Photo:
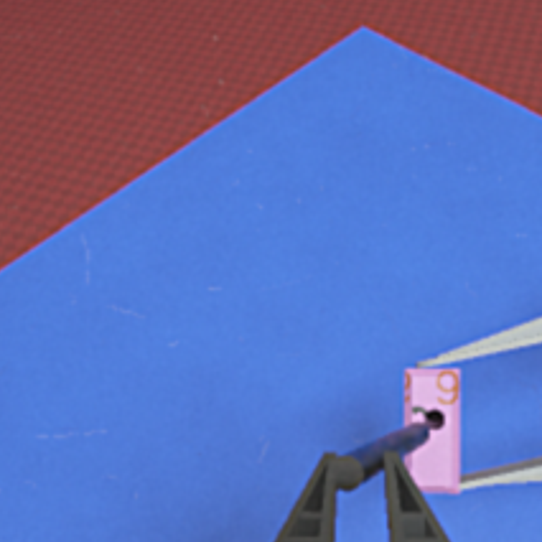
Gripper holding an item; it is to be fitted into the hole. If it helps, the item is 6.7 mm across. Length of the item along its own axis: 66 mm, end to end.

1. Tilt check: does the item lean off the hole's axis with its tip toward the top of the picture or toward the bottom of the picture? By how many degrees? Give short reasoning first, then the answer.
Tip at (418, 433)
50 mm back along its center line: (369, 460)
If it were straight, that would be at (412, 458)
The difference has a component of 3.4 px toward the bottom of the picture
At about 4.98 px/mm, that's 3.4 / 4.98 = 0.7 mm
Its rear end leans asin(0.7 / 50) = 1° that way, so its tip points toward the top of the picture
=> Up, 1°

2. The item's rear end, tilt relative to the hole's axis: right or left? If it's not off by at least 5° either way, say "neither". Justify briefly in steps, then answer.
Tip at (418, 433)
50 mm back along its center line: (369, 460)
If it were straight, that would be at (412, 458)
The difference has a component of 42.7 px left
At about 4.94 px/mm, that's 42.7 / 4.94 = 8.6 mm
Its rear end leans asin(8.6 / 50) = 10° that way, so its tip points right
=> Left

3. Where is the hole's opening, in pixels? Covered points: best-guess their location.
(434, 419)

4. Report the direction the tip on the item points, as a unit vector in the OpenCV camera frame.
[0.34, 0.05, 0.94]

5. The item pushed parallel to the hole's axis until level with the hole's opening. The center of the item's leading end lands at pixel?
(421, 424)
